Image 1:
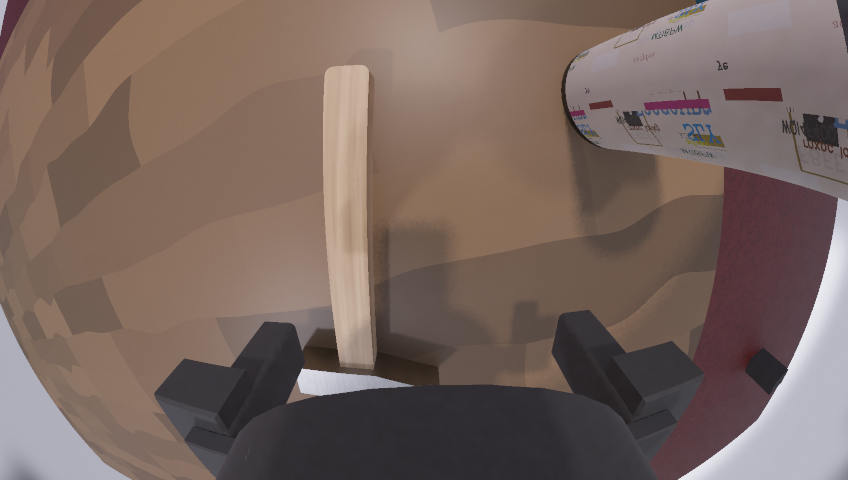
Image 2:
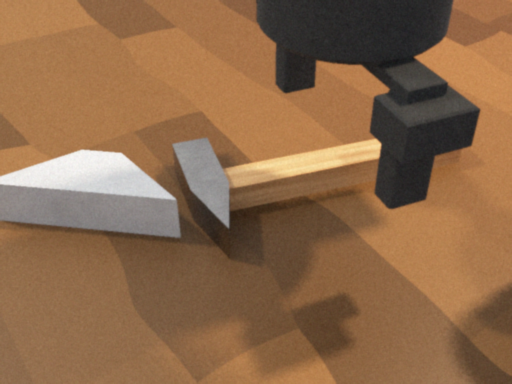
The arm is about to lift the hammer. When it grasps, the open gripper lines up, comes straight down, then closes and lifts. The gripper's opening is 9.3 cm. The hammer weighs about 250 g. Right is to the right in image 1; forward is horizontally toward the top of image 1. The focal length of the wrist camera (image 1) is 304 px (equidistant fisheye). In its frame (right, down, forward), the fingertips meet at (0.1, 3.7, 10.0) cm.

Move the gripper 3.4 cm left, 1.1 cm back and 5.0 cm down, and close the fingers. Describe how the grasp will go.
It's held firmly, and lifts cleanly.

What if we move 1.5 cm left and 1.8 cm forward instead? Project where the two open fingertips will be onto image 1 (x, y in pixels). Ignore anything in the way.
(253, 300) and (524, 294)

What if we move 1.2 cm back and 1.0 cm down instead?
(313, 353) and (540, 345)
